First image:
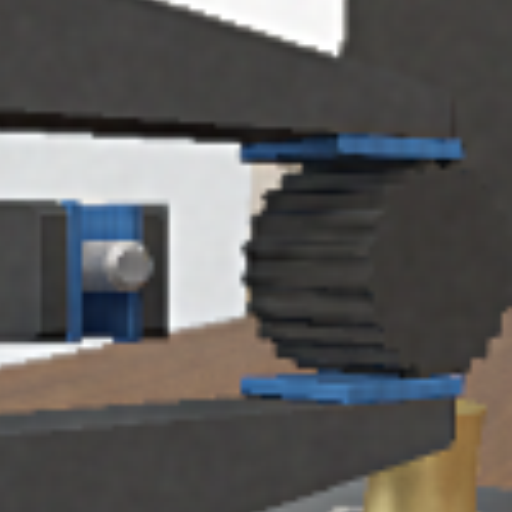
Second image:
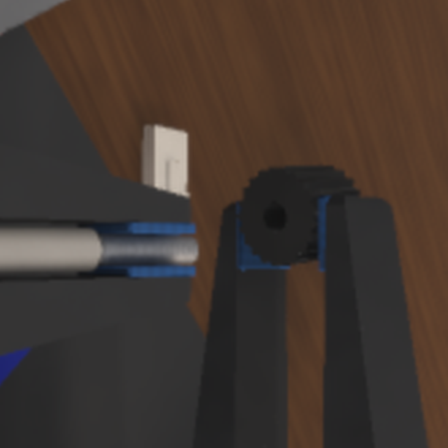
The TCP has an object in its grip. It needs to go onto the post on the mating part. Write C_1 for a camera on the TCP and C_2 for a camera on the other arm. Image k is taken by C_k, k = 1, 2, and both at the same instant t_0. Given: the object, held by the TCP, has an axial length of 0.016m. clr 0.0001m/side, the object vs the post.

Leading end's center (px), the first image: (318, 267)
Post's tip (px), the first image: (132, 266)
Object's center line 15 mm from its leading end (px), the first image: (432, 271)
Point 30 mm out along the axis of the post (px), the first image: (308, 264)
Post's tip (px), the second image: (191, 249)
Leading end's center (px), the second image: (275, 217)
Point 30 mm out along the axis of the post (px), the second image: (298, 249)
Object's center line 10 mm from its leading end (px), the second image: (305, 213)
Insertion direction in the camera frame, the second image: [-0.75, 0.00, -0.66]
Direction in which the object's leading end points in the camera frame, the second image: [-0.73, 0.09, -0.68]
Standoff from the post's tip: 23.1 mm
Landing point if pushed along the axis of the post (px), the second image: (190, 213)
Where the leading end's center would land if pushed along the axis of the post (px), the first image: (184, 268)
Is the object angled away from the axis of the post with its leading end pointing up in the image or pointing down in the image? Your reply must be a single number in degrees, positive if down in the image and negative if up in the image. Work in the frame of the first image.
-1.8
